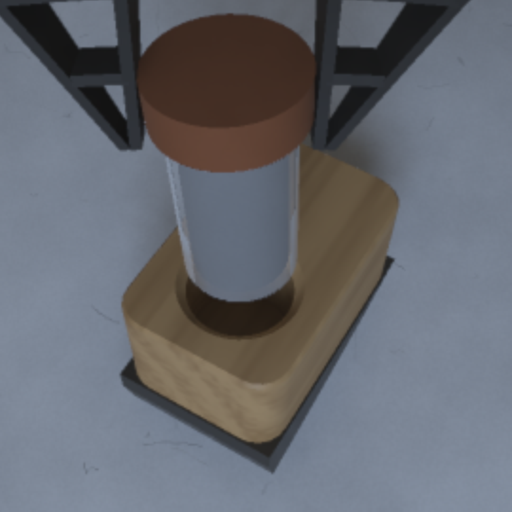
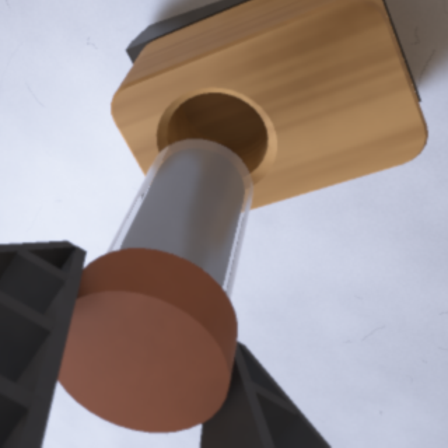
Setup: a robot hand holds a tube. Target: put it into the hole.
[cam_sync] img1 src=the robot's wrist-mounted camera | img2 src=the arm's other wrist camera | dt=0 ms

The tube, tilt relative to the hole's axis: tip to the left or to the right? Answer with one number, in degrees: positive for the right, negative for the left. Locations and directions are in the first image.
3
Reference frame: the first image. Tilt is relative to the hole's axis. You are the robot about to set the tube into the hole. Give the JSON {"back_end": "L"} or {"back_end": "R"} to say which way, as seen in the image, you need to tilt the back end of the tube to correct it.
{"back_end": "R"}
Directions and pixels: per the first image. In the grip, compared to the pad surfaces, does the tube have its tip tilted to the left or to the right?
right
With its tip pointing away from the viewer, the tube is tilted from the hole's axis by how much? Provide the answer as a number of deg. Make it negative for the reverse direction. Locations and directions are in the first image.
0
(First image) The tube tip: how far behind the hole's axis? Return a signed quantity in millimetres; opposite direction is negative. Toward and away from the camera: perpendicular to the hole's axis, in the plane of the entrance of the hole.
-3
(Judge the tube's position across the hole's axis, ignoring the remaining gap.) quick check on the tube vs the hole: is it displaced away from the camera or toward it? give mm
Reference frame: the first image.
toward the camera, 3 mm
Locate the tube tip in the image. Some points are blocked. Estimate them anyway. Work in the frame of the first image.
(241, 257)
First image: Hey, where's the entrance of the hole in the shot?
(240, 284)
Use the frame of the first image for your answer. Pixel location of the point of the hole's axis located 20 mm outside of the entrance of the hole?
(240, 224)
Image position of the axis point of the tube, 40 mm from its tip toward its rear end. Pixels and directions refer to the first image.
(228, 106)
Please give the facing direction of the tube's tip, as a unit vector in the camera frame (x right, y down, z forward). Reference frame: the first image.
[0.06, 0.39, 0.92]
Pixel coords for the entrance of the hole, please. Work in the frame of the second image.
(215, 143)
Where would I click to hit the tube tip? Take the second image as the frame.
(201, 183)
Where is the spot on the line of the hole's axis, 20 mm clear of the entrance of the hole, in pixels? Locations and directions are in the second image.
(202, 193)
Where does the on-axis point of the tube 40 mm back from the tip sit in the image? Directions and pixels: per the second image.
(150, 323)
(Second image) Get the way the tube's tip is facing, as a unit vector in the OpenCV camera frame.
[0.19, -0.42, 0.89]
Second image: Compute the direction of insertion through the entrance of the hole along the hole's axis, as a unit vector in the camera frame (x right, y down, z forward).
[0.16, -0.44, 0.88]
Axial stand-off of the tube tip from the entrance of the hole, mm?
13 mm
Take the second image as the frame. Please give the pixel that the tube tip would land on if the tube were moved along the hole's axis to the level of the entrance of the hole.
(210, 151)
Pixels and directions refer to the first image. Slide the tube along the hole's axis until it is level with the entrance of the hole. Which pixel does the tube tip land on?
(240, 294)
